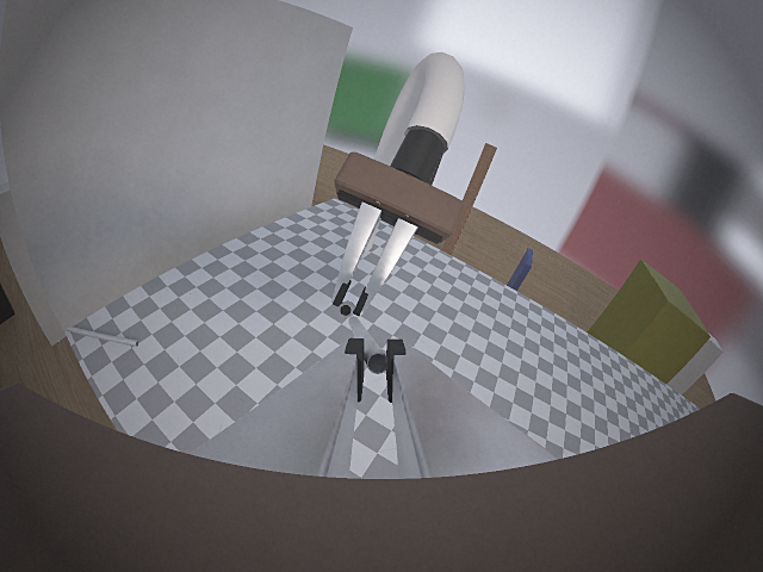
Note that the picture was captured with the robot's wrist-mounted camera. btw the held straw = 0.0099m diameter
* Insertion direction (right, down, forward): [-0.07, 0.05, 1.00]

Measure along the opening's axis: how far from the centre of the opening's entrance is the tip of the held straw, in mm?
Unclear when looking along the axis: probably 11 to 43 mm. A side view would settle it.
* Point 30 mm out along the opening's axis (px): (344, 311)

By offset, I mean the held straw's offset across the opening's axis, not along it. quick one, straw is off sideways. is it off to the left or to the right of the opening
to the right

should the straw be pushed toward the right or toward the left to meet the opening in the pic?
toward the left
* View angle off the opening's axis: 3°

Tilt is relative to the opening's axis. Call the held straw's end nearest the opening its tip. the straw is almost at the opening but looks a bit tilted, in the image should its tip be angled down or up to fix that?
its tip should be angled down.

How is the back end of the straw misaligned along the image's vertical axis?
Tilted down
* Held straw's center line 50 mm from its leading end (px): (357, 328)
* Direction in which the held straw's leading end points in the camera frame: [-0.16, 0.00, 0.99]
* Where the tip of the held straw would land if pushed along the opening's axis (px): (353, 320)
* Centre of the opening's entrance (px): (345, 310)

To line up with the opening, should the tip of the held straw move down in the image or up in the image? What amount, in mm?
Up, 10.0 mm

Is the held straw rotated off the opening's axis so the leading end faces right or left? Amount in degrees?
Left, 5°

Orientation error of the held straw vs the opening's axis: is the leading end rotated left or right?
Left
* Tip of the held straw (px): (353, 321)
